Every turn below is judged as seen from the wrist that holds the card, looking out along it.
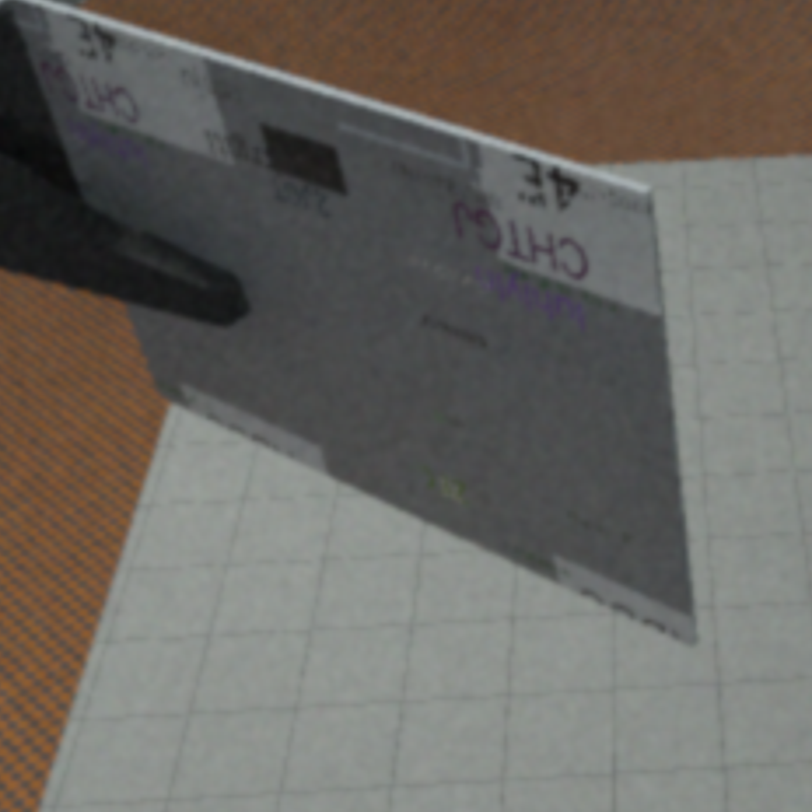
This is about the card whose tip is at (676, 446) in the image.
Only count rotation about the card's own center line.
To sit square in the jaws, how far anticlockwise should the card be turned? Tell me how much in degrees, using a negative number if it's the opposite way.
-7.8
